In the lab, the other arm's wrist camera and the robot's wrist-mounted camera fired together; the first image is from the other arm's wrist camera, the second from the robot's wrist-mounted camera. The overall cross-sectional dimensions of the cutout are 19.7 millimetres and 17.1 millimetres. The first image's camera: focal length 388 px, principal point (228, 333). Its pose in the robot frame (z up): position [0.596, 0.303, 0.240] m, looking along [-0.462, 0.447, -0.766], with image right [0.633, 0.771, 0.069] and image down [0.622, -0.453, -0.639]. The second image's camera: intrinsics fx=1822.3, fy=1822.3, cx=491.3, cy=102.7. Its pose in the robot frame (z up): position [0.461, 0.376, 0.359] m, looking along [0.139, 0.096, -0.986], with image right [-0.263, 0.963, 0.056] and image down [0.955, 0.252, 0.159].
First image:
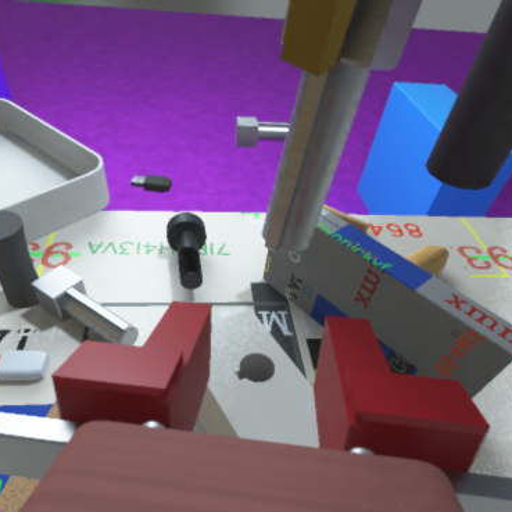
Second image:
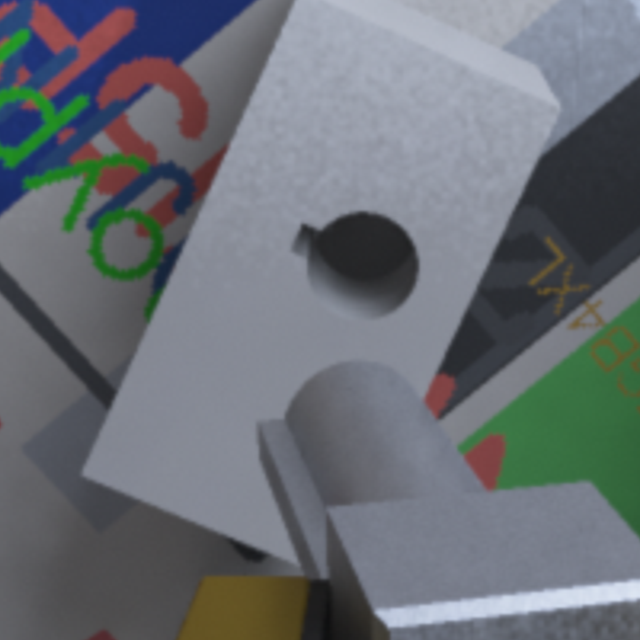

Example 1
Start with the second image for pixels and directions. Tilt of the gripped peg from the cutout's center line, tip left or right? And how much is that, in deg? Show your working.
Tip at (353, 428)
50 mm back along its center line: (457, 615)
If it were straight, that would be at (342, 624)
The difference has a component of 114.9 px right
At about 11.64 px/mm, that's 114.9 / 11.64 = 9.9 mm
Its tail end leans asin(9.9 / 50) = 11° that way, so its tip points left
So: left, 11°
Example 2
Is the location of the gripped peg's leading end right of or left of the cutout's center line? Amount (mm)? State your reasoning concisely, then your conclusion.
Tip at (353, 428), cutout at (363, 266)
Gap along the axis ≈ 74.0 mm
Pushed straight in, it lands at (362, 266)
Its miss has a component of 0.6 px left
Scale that way ≈ 6.57 px/mm
Offset = 0.6 / 6.57 = 0.1 mm
So: left, 0.1 mm
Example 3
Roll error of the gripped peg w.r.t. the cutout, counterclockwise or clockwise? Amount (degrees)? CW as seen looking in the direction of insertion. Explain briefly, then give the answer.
Across its tip, its midline runs from (275, 435) to (429, 421)
Matched to the cutout, that would run from (282, 402) to (422, 454)
So it's rolled about 25° counterclockwise
So: counterclockwise, 25°
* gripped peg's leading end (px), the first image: (284, 240)
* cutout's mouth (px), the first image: (257, 367)
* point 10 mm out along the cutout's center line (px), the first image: (260, 354)
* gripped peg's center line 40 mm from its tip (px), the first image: (325, 105)
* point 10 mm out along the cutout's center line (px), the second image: (362, 283)
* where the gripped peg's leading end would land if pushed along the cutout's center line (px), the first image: (257, 367)
